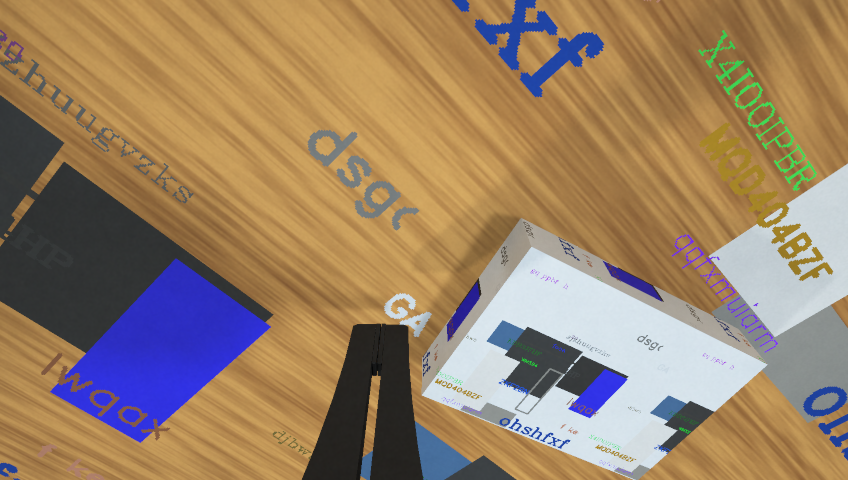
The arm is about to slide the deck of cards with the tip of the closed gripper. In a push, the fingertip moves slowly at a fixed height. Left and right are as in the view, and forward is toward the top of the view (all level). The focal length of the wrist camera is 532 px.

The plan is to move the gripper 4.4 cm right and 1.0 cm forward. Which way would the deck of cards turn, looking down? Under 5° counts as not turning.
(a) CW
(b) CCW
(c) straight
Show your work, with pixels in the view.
The push goes from [381, 329] to [532, 300].
In the view, it goes mostly right.
The center of mass is at [584, 361]. Projected to the push's height, it's at [587, 369].
The push's line passes above the center of mass.
Pushing right, above the center of mass, turns it clockwise.
Answer: a
